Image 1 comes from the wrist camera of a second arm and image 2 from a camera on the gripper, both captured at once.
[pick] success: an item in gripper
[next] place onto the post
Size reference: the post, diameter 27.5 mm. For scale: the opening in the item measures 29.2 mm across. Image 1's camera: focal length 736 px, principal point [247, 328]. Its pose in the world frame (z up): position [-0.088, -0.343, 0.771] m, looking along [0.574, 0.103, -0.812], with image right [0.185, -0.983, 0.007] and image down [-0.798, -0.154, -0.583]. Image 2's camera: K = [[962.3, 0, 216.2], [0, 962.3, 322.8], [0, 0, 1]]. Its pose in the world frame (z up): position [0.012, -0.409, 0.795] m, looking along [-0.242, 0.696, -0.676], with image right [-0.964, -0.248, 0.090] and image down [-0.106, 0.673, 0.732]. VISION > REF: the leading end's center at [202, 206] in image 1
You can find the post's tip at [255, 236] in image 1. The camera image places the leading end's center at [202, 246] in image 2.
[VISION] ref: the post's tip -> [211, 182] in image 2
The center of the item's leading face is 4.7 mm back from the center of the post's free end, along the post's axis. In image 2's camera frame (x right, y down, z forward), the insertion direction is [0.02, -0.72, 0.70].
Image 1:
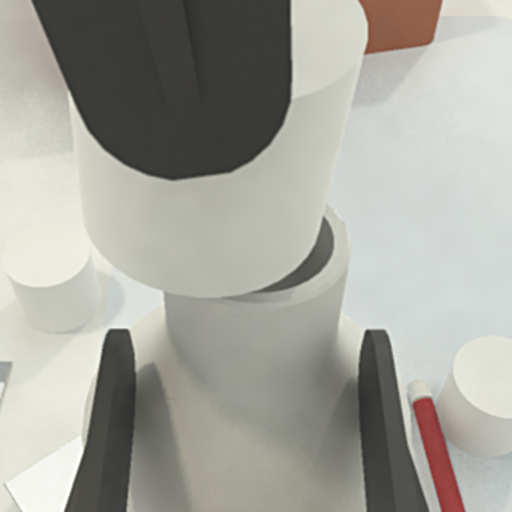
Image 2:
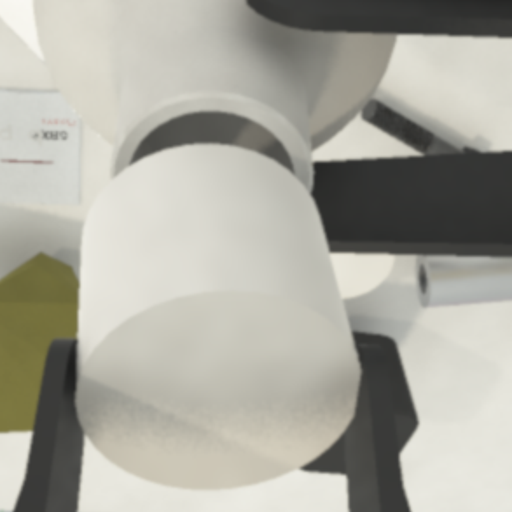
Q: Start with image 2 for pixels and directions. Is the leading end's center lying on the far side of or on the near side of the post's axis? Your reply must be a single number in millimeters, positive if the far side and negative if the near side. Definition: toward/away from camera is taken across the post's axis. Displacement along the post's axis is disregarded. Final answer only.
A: +7.5

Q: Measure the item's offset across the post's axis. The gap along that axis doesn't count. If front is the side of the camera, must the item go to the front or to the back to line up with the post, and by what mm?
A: To the front, 7.5 mm.

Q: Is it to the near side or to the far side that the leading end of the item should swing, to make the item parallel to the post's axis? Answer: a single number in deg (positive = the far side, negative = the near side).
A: -4

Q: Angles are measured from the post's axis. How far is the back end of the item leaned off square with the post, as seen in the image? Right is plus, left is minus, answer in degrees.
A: 5°

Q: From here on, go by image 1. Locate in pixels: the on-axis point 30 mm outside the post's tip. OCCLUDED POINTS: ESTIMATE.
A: [264, 33]

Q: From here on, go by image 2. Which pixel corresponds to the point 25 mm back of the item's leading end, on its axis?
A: [217, 375]

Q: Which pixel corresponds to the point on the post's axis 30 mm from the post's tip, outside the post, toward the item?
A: [206, 344]

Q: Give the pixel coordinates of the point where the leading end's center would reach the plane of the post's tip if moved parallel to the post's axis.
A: [203, 224]

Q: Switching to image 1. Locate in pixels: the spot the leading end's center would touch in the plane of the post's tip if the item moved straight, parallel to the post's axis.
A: [203, 232]

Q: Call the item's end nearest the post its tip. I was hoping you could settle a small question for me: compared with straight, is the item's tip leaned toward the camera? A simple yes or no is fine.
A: No

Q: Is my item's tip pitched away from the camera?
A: Yes.
